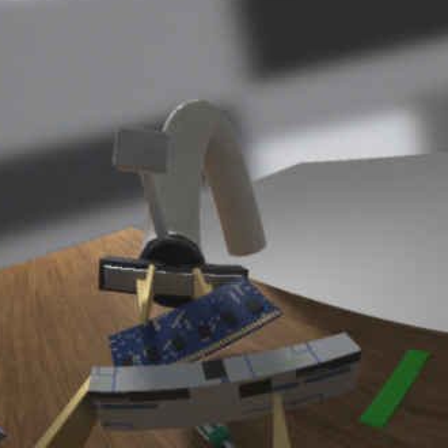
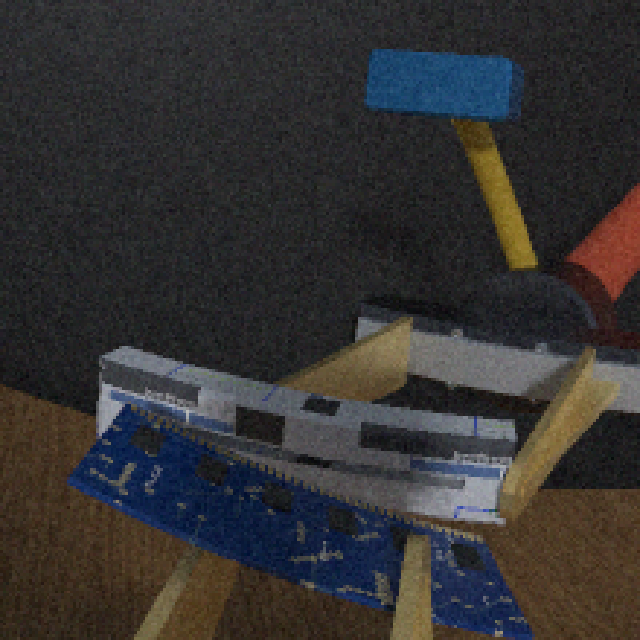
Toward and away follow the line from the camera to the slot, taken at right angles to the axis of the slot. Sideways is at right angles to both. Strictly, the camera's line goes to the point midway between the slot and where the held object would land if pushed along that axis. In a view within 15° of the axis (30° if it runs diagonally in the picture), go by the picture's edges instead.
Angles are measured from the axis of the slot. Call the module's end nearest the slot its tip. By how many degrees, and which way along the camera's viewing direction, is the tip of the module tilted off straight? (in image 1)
3° away from the camera
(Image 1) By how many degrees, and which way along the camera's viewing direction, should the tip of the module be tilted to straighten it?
3° toward the camera
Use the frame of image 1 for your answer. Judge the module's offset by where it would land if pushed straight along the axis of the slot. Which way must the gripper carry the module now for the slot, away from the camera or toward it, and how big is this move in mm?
Away from the camera, 1.8 mm.
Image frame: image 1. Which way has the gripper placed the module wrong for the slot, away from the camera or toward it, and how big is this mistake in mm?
Toward the camera, 1.8 mm.
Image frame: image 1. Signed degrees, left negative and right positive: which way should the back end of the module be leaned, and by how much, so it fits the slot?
+11°
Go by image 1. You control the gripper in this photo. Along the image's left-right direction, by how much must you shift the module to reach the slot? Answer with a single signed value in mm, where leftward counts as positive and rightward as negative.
-8.4 mm
